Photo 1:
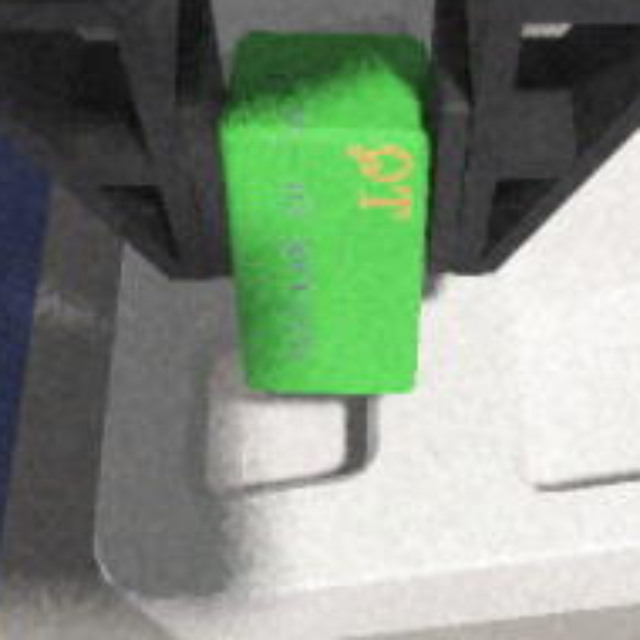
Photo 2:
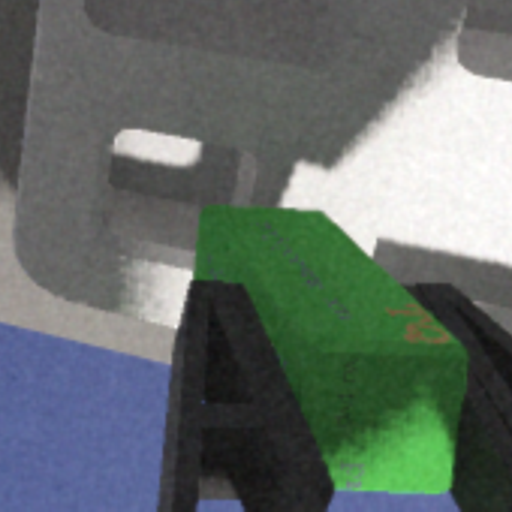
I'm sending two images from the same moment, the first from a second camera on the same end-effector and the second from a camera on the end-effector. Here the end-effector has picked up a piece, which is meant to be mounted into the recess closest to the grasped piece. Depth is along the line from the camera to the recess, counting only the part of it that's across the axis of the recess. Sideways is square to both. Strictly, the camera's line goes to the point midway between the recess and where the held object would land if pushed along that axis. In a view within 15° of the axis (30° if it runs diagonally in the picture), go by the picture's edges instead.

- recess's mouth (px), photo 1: (280, 401)
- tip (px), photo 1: (333, 341)
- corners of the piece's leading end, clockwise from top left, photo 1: (265, 292), (407, 296), (407, 395), (252, 391)
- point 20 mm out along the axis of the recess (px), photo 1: (206, 292)
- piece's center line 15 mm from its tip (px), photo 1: (331, 215)
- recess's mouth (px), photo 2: (177, 202)
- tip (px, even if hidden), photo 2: (255, 264)
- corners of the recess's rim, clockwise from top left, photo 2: (116, 133), (262, 161), (238, 271), (100, 240)
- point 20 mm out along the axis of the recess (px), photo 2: (186, 314)
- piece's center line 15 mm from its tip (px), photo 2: (316, 339)
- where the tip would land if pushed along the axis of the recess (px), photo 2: (247, 216)
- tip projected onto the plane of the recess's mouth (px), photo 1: (359, 387)
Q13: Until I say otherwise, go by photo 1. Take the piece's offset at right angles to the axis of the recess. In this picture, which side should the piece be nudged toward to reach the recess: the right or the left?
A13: It should be nudged toward the left.
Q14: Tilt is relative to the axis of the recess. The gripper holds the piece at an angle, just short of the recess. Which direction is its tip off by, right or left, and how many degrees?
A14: Left, 21 degrees
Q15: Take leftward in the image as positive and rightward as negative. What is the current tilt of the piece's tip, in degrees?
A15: 21°
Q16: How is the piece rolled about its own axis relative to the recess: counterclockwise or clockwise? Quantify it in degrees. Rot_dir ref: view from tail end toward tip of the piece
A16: 0 deg
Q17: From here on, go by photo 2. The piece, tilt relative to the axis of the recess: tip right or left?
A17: left
